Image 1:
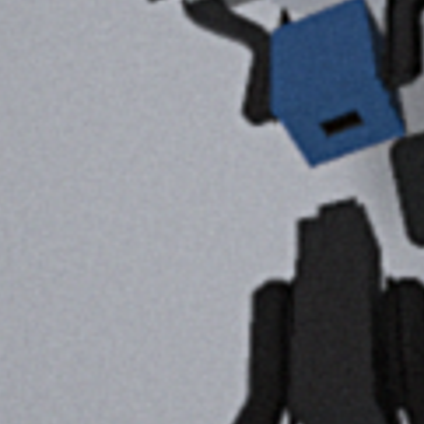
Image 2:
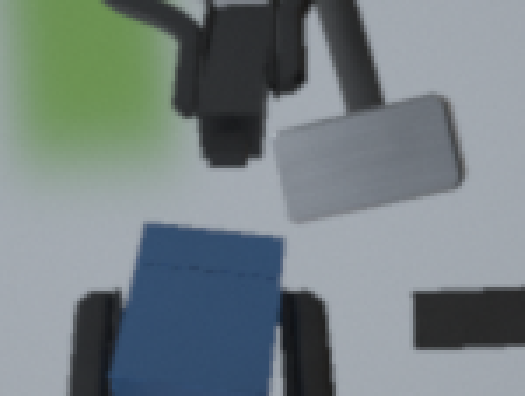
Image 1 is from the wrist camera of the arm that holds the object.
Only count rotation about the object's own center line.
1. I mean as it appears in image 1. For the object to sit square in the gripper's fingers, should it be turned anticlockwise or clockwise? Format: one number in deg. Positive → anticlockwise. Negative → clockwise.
-17
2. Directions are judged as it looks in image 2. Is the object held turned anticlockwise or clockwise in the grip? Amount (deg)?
17° clockwise
